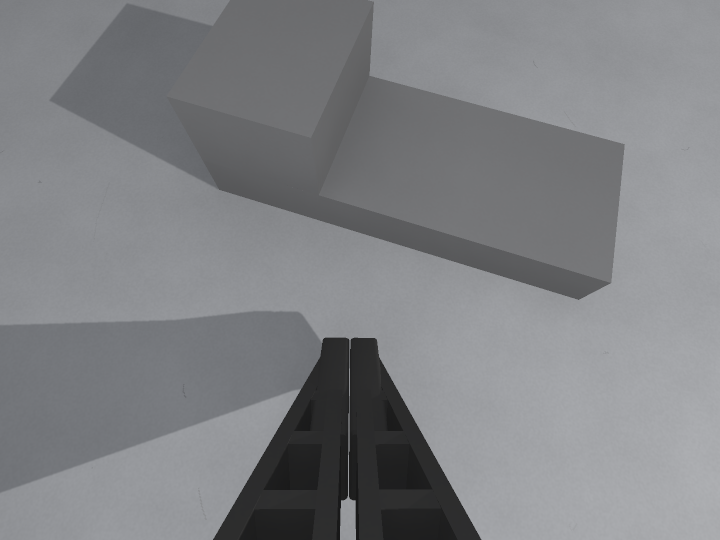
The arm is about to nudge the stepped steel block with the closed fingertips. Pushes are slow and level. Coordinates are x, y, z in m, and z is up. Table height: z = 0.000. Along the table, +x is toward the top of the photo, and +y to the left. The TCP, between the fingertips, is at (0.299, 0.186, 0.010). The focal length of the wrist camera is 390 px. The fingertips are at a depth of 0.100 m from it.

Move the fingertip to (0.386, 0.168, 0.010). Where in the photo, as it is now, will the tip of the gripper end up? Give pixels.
(404, 98)

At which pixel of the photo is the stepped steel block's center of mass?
(377, 143)

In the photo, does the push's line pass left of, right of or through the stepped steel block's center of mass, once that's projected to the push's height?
Right of it

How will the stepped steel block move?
It slides, and turns counterclockwise by about 35° (seen from above).
